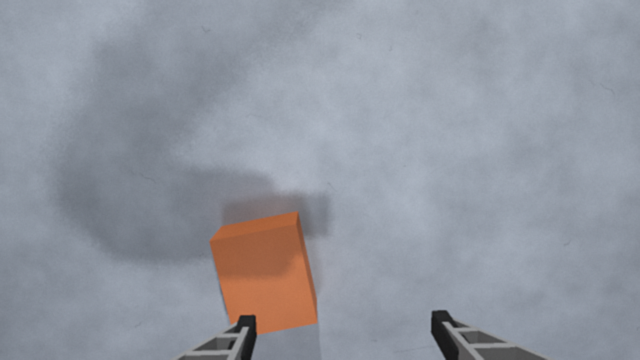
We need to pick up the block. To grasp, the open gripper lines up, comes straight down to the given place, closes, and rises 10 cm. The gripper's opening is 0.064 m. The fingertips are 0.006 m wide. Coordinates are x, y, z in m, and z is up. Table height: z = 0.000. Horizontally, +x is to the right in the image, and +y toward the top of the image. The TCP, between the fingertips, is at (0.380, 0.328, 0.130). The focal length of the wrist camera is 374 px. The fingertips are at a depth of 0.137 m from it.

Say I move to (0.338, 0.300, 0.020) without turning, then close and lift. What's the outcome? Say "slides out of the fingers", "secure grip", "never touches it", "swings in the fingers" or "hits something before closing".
secure grip

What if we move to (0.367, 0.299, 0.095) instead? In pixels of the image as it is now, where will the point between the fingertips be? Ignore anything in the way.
(308, 340)

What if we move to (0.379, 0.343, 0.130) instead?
(339, 285)

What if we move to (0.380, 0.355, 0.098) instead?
(338, 225)

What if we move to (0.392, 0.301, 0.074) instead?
(357, 311)

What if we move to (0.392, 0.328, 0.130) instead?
(374, 323)
